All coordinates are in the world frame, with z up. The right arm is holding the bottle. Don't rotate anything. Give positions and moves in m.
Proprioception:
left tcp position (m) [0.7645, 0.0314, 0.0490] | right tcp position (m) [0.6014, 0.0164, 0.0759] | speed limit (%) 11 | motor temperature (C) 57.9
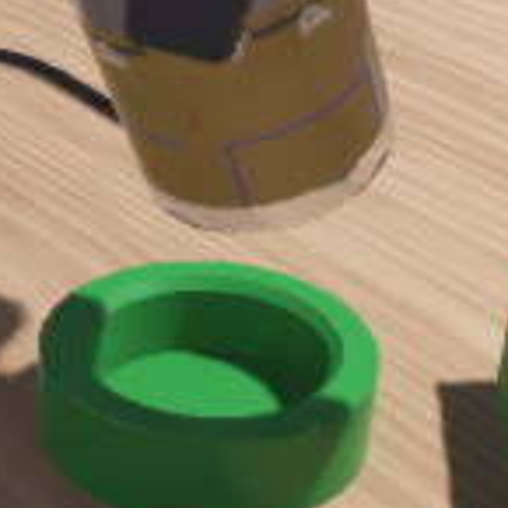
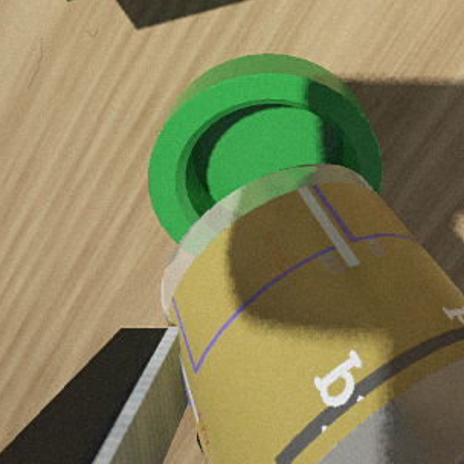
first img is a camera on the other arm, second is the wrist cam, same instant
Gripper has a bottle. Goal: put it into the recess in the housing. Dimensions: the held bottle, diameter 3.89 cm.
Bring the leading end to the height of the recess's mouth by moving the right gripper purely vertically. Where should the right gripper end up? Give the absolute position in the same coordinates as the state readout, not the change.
[0.6014, 0.0164, 0.0398]
